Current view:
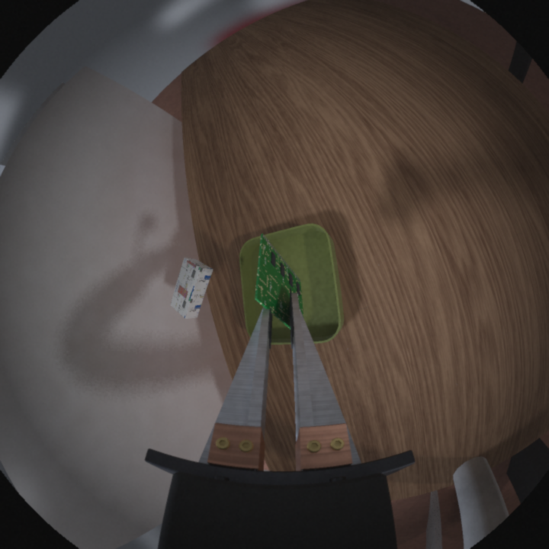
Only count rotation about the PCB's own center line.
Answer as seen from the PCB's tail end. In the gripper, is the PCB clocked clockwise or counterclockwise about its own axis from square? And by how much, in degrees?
Counterclockwise, 30°
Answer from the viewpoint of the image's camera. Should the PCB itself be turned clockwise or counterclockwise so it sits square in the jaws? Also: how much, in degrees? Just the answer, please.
Clockwise, 30°
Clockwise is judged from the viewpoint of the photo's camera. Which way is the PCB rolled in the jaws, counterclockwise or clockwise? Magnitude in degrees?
Counterclockwise, 30°
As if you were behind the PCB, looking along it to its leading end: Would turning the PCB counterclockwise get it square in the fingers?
No
